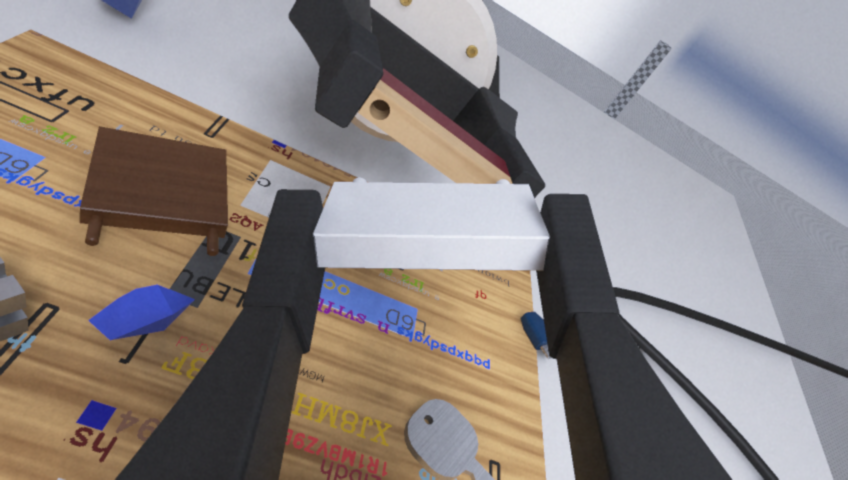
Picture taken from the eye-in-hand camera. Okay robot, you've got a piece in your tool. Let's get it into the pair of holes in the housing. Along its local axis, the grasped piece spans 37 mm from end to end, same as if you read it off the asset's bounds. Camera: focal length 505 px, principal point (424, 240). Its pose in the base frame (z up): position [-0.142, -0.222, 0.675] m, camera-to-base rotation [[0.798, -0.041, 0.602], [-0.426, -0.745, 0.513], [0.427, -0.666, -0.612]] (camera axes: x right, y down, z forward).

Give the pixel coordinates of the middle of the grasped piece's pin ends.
(431, 184)

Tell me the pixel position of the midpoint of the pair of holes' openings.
(439, 153)

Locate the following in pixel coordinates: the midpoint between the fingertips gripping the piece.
(431, 219)

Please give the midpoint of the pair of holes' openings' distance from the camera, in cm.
14.5 cm

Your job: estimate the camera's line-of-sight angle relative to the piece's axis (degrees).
24

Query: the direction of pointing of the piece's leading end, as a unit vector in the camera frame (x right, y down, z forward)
[0.01, -0.51, 0.86]

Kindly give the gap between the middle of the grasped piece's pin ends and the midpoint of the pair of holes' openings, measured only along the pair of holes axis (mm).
2

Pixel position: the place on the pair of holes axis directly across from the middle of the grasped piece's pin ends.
(439, 156)

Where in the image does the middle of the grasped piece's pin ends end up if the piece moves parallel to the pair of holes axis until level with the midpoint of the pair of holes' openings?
(431, 181)

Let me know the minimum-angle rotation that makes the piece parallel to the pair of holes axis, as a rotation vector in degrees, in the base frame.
[0, 0, 0]

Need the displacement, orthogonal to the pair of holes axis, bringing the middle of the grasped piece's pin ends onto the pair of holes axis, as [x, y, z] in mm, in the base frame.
[-0.6, 2.3, 8.6]

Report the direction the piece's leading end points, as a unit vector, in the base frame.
[0.55, 0.81, -0.19]

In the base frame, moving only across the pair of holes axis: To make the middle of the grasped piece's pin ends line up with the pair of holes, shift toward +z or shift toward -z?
+z

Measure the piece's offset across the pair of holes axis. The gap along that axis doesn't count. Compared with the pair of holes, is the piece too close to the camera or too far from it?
Too far

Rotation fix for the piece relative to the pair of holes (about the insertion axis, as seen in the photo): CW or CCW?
CW

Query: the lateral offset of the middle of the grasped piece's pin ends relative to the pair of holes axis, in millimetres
9
